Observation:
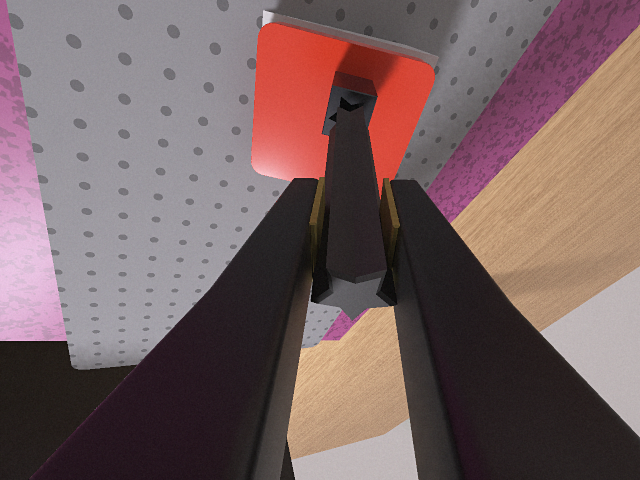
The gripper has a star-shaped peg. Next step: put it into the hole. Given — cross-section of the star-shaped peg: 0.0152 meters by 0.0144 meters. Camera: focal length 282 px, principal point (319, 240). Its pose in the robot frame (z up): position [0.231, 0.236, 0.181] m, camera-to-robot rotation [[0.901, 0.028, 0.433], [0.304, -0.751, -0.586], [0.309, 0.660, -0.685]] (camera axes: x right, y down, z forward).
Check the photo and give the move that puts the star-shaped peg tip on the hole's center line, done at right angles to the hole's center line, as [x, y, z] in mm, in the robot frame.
[-0.2, -0.8, -0.1]
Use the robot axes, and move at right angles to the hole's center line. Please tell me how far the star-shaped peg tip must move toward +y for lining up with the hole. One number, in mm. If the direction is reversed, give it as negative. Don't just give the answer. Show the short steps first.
Move to the right ≈ -0.5 mm, along [0.85, 0.35, 0.38]
Move further from the camera ≈ 0.7 mm, along [0.34, -0.94, 0.10]
y: -0.5 × 0.35 + 0.7 × -0.94 = -0.8 mm
So: -0.8
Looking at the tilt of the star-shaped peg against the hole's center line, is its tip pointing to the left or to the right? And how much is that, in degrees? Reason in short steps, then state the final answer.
Tip at (349, 123)
50 mm back along its center line: (351, 192)
If it were straight, that would be at (348, 184)
The difference has a component of 2.6 px to the right
At about 4.0 px/mm, that's 2.6 / 4.0 = 0.6 mm
Its back end leans asin(0.6 / 50) = 1° that way, so its tip points to the left
So: 1° left
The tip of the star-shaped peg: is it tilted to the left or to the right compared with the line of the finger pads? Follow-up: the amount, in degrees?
1° left
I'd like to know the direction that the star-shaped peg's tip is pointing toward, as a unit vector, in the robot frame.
[0.37, 0.08, -0.93]
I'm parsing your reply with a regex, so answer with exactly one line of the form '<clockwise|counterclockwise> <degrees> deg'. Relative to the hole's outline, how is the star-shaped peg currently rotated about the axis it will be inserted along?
counterclockwise 13 deg
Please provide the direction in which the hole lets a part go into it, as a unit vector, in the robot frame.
[0.39, 0.04, -0.92]
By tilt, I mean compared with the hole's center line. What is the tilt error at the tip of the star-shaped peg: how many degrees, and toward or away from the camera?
3° toward the camera
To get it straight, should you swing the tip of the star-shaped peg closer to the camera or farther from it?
farther
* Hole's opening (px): (348, 116)
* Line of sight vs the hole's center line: 15°
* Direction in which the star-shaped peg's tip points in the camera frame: [0.07, -0.66, 0.75]
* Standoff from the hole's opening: 11.7 mm
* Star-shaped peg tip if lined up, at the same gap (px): (348, 125)
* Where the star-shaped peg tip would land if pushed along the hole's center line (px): (349, 114)
